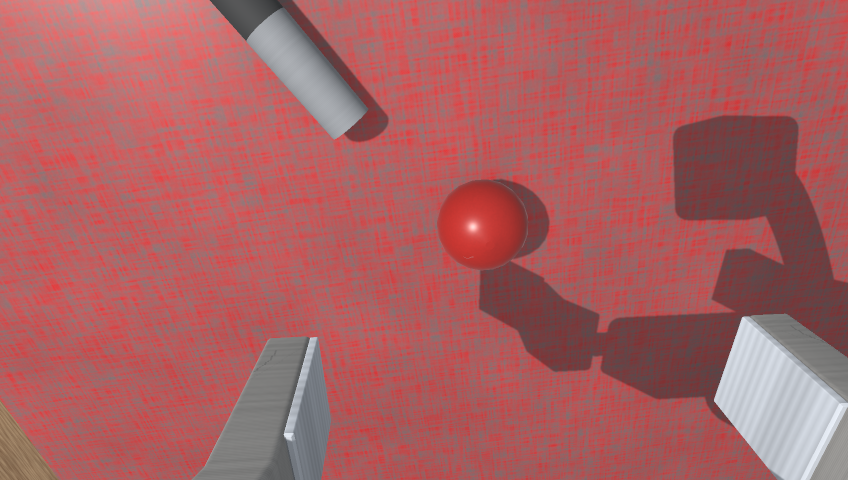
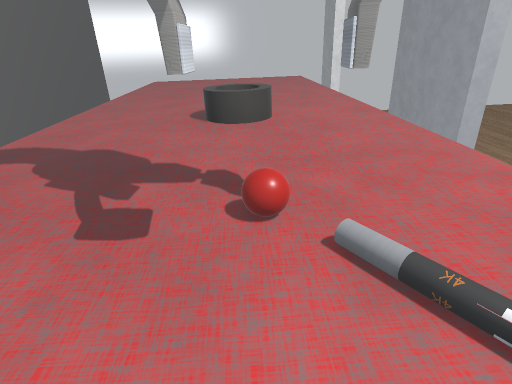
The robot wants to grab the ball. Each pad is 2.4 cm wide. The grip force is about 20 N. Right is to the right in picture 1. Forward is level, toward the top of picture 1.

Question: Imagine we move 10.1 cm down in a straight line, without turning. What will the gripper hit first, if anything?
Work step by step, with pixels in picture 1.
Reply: Path of the gripper's tip: (528, 370) to (468, 201)
Height above the table: 9.5 cm to -0.6 cm
After 9.5 cm, a finger hits the table at (355, 183).
Answer: The table
